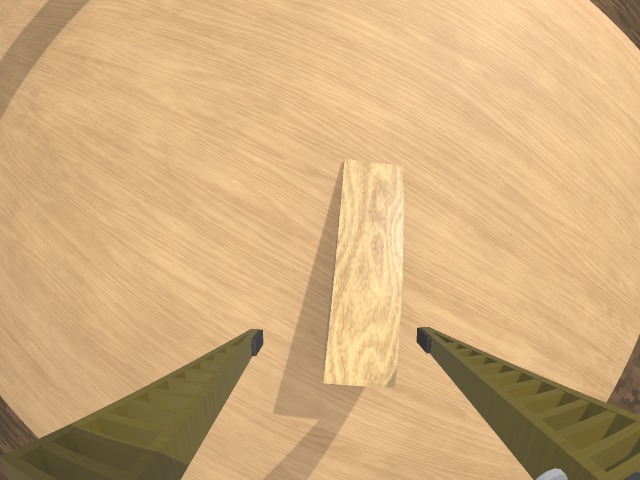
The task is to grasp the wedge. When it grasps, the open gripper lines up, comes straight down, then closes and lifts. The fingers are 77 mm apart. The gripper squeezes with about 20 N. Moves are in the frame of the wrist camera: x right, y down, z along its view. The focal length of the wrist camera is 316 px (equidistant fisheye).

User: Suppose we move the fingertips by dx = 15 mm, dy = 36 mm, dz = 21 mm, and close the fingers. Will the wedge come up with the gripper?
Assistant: No

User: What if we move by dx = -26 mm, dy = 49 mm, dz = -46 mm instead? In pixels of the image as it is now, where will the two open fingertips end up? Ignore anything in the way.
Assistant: (193, 465) and (375, 475)

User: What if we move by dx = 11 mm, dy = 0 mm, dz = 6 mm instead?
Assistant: (285, 334) and (431, 330)
